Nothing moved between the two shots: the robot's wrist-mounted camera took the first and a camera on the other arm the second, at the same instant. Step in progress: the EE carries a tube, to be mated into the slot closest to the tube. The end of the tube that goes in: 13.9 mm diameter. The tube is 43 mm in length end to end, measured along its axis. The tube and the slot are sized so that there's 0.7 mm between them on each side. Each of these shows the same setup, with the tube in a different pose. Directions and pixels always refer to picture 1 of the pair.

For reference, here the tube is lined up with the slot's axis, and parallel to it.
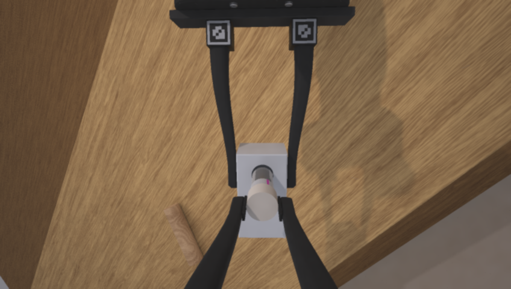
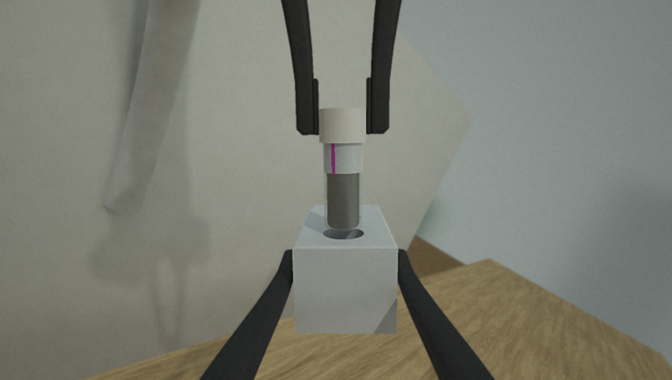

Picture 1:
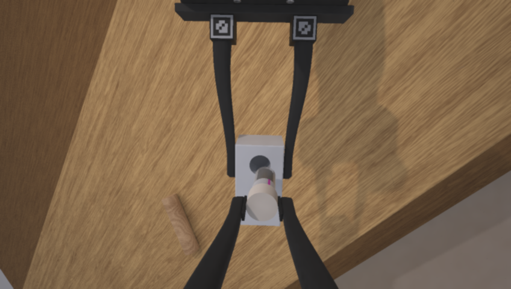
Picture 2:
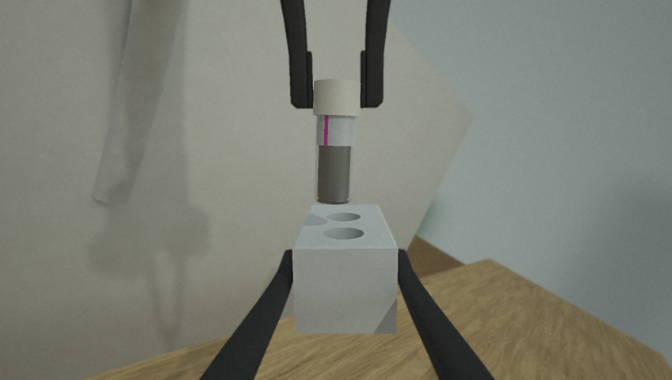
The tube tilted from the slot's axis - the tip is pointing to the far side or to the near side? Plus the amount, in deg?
0°
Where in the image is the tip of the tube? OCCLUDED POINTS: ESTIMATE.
(265, 175)
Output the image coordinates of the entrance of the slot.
(260, 165)
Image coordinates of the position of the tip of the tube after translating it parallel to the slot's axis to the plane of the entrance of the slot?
(265, 169)
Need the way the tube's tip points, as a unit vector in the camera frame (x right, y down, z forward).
[0.08, -0.27, 0.96]
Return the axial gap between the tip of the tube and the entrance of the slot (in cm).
1.17 cm

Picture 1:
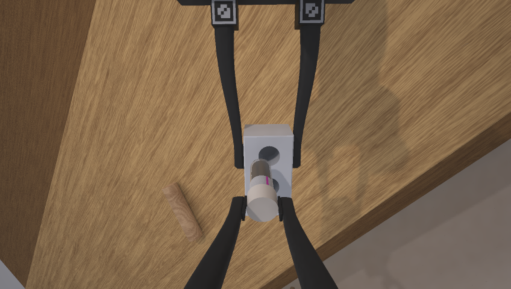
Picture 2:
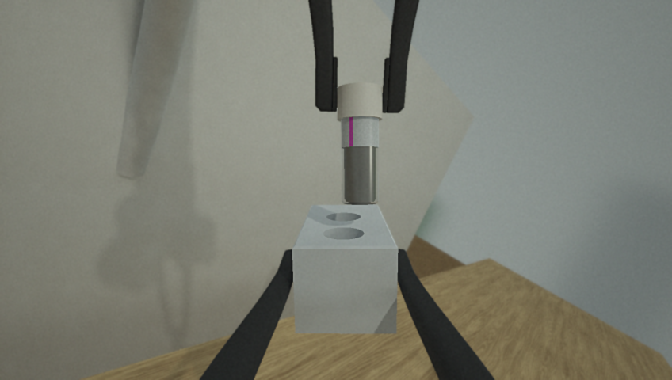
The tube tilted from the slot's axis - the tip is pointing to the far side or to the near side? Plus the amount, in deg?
near side, 7°
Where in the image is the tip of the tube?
(260, 166)
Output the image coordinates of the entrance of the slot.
(269, 156)
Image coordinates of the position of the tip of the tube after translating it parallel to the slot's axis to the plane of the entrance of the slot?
(260, 160)
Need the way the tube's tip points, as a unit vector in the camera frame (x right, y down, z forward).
[0.00, -0.45, 0.89]
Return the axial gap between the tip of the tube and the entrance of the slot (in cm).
1.06 cm

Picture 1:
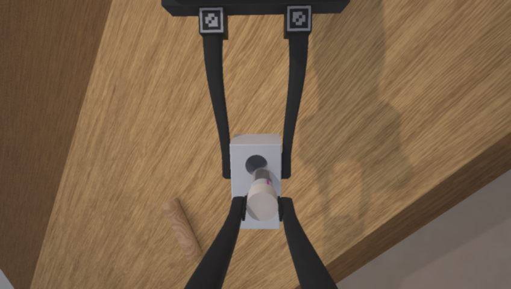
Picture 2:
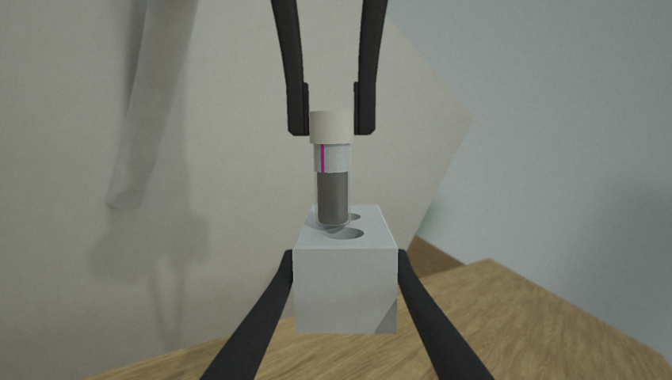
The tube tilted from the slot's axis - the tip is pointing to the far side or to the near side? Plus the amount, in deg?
far side, 1°
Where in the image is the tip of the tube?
(262, 176)
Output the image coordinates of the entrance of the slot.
(256, 165)
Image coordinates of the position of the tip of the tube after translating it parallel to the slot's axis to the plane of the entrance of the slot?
(262, 175)
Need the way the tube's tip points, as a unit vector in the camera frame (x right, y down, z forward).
[0.03, -0.25, 0.97]
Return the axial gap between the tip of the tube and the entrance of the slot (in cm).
0.19 cm

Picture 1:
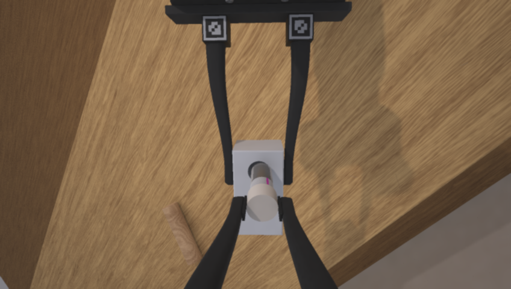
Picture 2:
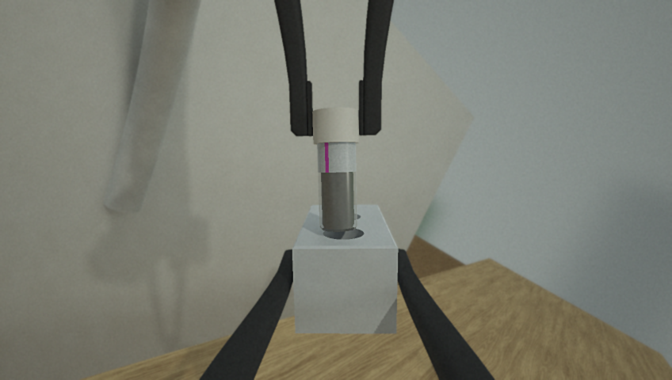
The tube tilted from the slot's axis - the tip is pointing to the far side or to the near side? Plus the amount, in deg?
near side, 6°
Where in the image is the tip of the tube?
(261, 171)
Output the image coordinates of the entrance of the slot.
(258, 171)
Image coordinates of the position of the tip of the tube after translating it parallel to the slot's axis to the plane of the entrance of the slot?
(261, 170)
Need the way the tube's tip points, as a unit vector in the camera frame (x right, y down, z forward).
[0.01, -0.35, 0.94]
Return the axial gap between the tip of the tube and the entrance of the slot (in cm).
0.20 cm
